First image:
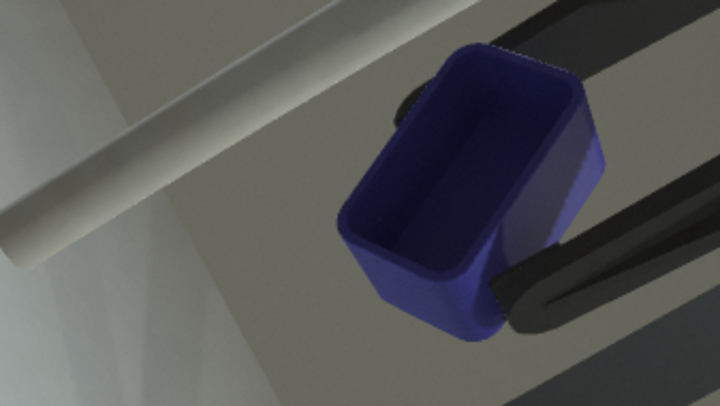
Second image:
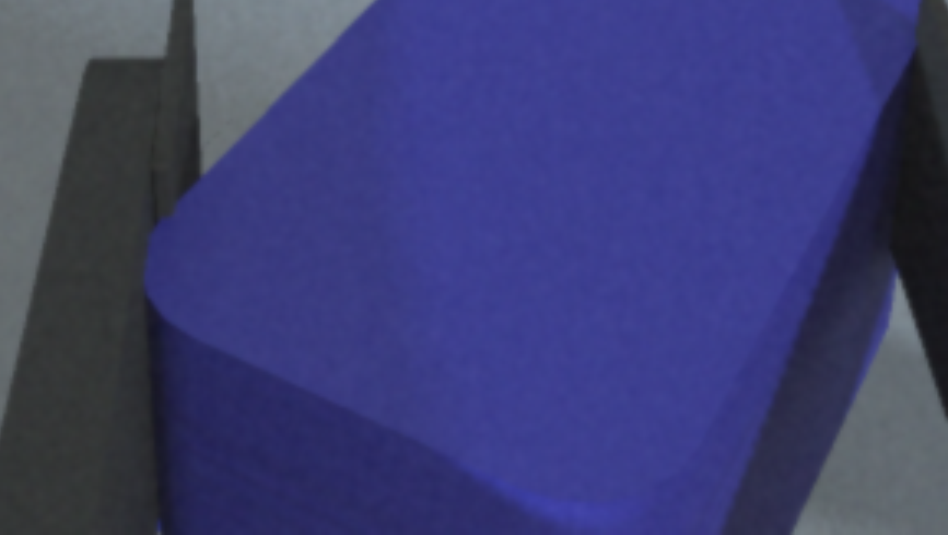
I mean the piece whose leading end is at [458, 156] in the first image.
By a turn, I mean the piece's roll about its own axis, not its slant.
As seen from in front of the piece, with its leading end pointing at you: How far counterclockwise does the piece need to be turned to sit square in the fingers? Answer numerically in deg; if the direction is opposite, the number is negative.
-31
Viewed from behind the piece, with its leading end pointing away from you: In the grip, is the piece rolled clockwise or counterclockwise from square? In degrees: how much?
31° clockwise
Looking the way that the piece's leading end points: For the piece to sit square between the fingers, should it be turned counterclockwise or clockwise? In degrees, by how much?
31° counterclockwise
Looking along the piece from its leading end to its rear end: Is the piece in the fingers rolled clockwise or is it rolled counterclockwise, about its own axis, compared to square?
Counterclockwise
